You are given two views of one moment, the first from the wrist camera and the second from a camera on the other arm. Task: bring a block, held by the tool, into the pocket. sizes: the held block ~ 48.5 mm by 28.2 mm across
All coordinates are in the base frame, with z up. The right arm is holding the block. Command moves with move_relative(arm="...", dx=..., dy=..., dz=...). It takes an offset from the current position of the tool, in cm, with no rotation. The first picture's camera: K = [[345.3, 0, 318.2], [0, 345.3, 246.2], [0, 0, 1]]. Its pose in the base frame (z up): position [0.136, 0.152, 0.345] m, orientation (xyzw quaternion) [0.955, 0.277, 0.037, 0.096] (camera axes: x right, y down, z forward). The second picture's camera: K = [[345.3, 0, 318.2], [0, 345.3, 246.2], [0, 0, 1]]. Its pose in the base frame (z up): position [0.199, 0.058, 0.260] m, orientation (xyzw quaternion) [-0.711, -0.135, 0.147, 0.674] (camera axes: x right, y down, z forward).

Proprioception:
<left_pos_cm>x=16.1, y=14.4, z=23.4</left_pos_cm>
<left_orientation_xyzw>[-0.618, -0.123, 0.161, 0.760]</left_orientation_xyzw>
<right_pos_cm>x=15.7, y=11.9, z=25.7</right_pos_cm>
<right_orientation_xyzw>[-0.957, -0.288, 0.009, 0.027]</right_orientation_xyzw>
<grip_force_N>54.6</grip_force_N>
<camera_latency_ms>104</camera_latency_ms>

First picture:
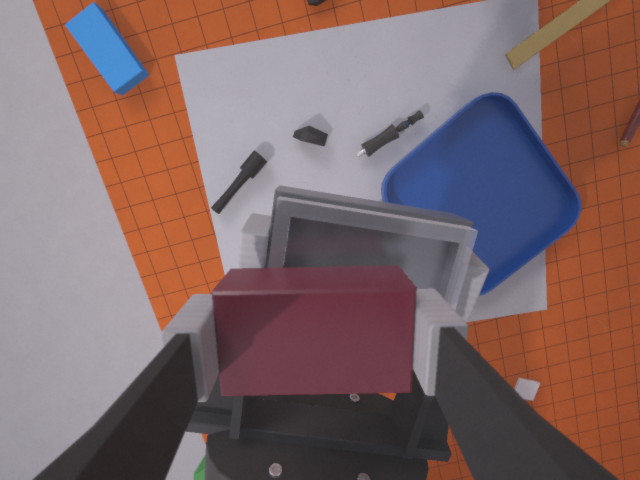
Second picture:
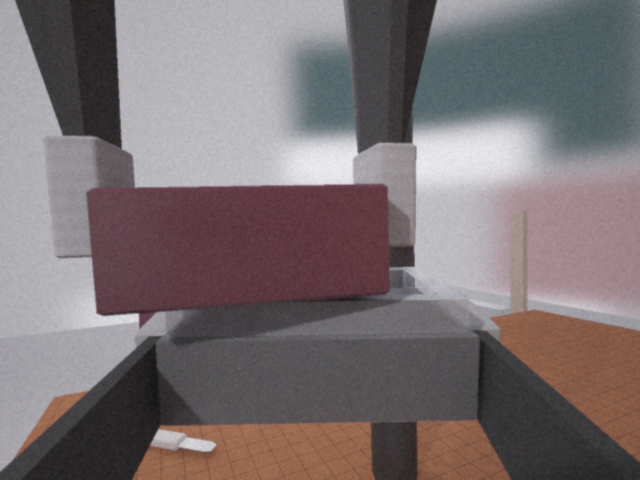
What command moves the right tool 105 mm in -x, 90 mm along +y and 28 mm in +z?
move_relative(arm="right", dx=-10.5, dy=9.0, dz=2.8)

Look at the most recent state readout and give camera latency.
104 ms

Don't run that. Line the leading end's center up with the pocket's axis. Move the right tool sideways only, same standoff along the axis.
move_relative(arm="right", dx=0.7, dy=1.7, dz=0.1)
